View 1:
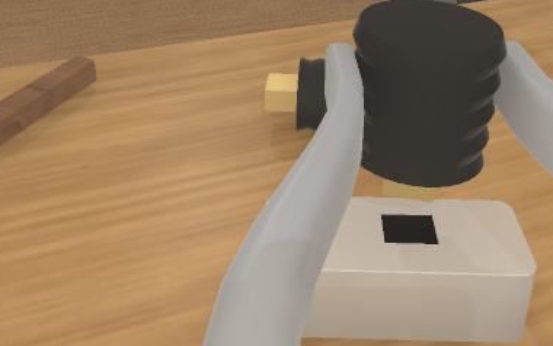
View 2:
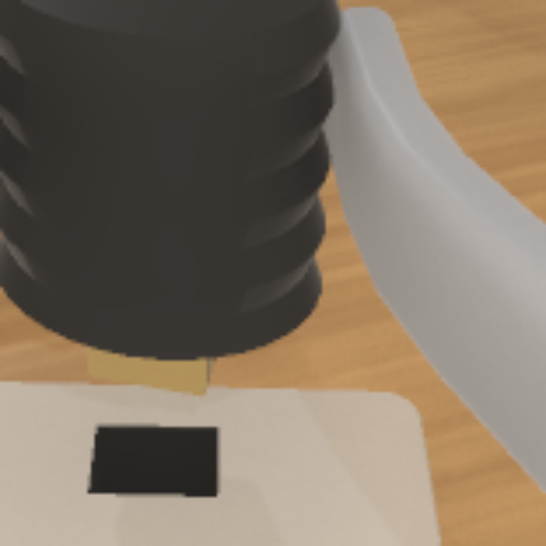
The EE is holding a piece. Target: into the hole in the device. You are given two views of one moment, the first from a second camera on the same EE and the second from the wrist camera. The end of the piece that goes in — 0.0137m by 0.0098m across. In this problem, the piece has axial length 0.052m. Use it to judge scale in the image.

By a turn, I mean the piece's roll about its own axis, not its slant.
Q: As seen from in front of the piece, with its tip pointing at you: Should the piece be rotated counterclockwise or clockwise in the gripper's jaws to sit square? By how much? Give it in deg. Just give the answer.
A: clockwise, 15 degrees

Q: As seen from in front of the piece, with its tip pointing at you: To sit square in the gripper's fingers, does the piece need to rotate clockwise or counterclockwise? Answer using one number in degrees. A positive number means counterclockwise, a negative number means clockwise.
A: -15
